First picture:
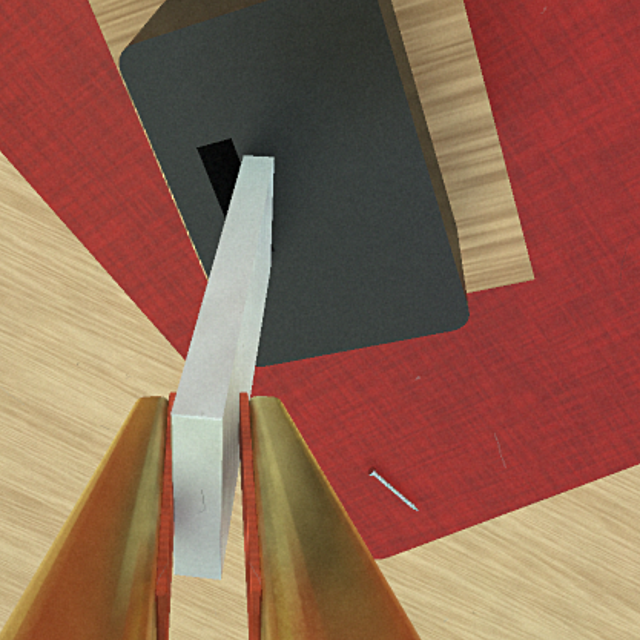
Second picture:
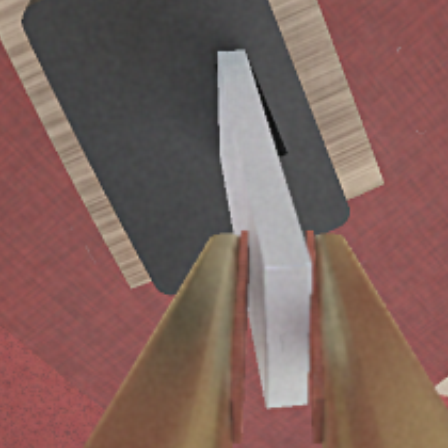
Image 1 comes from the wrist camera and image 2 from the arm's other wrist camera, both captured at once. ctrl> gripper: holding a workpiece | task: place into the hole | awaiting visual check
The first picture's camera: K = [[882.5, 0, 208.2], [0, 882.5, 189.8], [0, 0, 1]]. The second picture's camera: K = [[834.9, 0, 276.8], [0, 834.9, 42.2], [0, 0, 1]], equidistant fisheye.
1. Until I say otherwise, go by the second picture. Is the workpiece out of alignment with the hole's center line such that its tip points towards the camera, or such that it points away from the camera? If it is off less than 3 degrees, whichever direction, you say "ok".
ok
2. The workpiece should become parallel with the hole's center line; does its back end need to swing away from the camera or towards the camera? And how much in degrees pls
towards, 2.3 degrees
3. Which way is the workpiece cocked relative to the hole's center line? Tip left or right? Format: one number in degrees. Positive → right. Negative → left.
2.9
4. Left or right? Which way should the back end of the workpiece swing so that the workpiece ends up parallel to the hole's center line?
right
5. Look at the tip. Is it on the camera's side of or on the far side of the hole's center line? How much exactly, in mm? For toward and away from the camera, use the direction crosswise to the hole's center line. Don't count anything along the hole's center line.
camera's side, 3.7 mm
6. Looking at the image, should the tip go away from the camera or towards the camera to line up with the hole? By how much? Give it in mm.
away, 3.7 mm
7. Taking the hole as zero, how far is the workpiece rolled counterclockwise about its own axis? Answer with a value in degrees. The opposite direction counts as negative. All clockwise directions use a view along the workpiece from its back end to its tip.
-20.3
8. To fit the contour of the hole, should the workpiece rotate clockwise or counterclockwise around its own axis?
counterclockwise
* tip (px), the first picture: (257, 213)
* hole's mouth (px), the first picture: (236, 200)
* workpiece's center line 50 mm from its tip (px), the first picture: (229, 345)
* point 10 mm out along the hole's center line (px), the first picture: (229, 222)
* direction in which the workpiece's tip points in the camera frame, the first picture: [0.14, -0.40, 0.90]
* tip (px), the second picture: (232, 104)
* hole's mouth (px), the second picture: (251, 110)
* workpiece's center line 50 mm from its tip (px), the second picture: (257, 215)
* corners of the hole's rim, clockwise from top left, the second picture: (214, 65), (245, 51), (288, 153), (257, 166)
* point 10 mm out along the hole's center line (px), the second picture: (258, 126)
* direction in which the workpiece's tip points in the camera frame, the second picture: [-0.14, -0.33, 0.93]
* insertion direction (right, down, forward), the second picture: [-0.18, -0.27, 0.95]
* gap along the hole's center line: 1.0 mm
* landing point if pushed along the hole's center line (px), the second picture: (231, 102)
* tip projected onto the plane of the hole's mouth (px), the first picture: (258, 211)
